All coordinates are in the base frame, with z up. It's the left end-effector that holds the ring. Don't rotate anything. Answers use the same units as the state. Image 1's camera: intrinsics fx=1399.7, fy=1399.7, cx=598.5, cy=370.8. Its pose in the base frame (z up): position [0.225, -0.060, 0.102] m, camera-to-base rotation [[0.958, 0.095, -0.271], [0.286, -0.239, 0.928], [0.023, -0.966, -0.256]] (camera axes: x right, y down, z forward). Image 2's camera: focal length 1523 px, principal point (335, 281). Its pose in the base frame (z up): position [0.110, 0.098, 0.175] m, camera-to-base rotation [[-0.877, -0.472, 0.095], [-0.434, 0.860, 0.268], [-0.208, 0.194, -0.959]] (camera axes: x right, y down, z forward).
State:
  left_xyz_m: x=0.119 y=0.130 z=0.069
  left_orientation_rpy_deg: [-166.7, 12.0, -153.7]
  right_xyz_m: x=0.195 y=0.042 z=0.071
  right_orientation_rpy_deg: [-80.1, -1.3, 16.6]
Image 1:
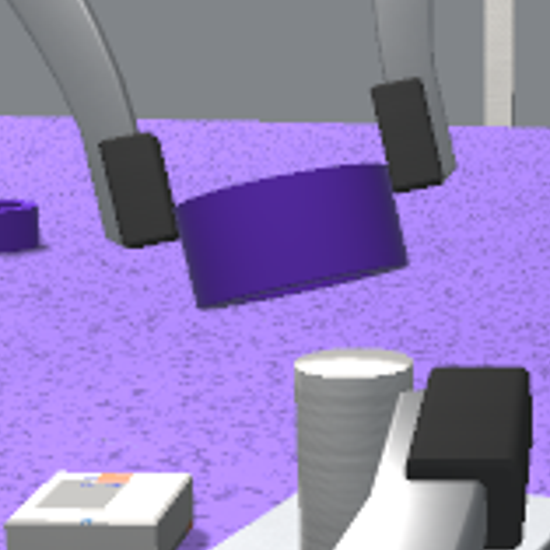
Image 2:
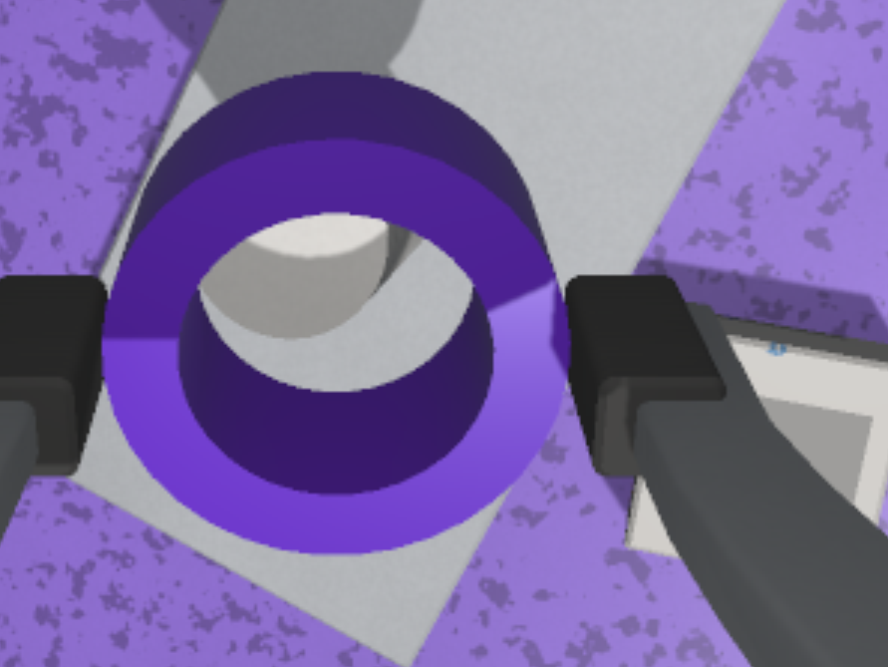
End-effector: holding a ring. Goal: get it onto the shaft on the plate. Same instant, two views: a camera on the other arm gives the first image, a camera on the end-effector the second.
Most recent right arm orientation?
[-80.1, -1.3, 16.6]
